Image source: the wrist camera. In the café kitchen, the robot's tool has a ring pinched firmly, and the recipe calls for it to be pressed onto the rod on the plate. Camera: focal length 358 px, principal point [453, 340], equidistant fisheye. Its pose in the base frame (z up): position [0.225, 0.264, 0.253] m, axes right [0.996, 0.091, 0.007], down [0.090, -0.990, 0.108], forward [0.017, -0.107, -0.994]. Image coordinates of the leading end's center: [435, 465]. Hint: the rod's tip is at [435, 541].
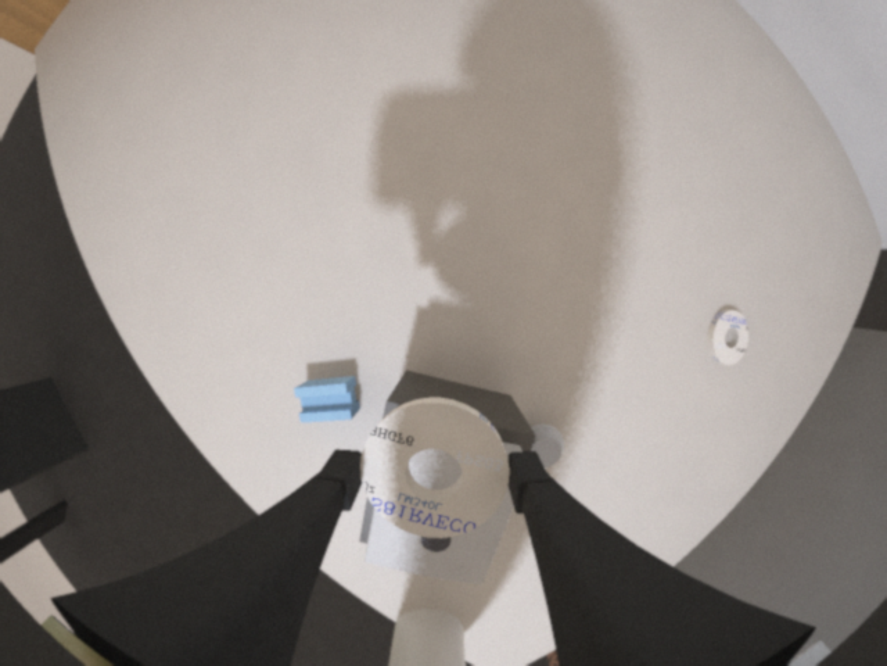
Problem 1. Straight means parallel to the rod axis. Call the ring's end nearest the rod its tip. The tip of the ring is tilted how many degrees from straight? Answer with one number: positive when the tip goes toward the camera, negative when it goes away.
-5°

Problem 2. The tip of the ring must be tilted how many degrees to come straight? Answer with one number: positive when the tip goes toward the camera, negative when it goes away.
+5°

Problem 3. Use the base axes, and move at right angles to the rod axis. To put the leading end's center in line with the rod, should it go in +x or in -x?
+x

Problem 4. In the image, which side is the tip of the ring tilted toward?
Right

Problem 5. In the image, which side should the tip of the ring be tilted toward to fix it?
Left

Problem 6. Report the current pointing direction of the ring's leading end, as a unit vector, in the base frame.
[0.05, -0.08, -1.00]

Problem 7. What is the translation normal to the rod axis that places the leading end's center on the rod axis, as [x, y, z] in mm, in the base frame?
[2.6, -41.4, 0.0]

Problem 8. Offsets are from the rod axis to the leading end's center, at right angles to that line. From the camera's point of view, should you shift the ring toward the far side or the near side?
The far side

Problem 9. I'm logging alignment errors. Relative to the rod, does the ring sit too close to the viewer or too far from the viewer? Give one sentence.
It sits too close to the viewer.

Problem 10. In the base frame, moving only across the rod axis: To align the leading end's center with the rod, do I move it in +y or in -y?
-y

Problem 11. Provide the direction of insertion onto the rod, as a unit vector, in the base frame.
[0.00, 0.00, -1.00]
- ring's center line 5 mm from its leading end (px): [434, 471]
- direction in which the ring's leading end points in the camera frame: [0.03, -0.03, 1.00]

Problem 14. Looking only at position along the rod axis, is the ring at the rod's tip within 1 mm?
no
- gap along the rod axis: 10.7 mm
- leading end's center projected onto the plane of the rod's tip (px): [436, 453]
